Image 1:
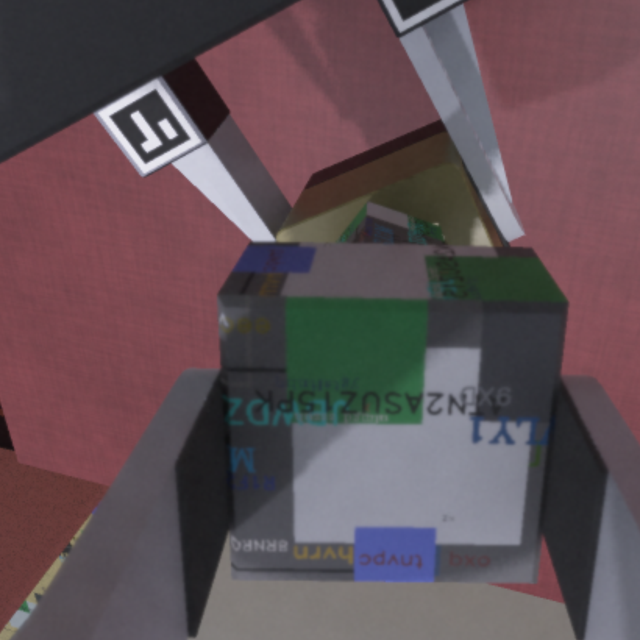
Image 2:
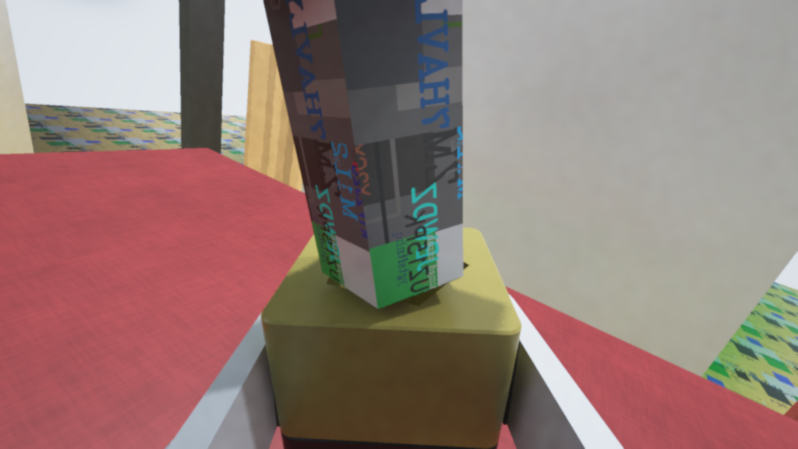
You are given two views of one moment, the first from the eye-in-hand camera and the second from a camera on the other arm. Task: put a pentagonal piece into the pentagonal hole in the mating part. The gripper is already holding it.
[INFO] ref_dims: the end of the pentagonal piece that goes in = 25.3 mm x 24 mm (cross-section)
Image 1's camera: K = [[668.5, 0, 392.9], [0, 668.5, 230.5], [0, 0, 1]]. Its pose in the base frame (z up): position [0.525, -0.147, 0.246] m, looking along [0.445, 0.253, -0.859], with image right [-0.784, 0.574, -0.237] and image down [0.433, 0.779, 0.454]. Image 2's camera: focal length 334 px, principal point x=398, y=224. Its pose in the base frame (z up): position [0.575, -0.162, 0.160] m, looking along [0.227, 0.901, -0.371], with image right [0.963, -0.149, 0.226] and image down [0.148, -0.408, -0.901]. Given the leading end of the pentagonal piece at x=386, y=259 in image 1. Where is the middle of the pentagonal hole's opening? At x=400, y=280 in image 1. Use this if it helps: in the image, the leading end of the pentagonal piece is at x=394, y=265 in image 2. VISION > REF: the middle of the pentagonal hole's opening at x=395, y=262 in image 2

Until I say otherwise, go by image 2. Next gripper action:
Swing the pentagonal piece's rear end 6° right and 3° farther from the camera, pivoting on its leading end. Roll it 26° counterclockwise, as seen from its rear end. Shift the pentagonal piece 7 mm farther from the camera. Then guide it straight in.
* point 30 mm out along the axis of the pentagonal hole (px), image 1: x=392, y=356
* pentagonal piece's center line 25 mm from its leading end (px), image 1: x=387, y=308
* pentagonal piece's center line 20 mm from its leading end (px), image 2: x=383, y=161
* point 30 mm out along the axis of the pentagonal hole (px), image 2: x=398, y=111
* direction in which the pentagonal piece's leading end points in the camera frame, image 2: [0.08, 0.90, 0.43]
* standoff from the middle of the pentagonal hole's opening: 3 mm
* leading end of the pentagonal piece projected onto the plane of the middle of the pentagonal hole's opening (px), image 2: x=394, y=279
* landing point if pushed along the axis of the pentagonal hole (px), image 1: x=387, y=254
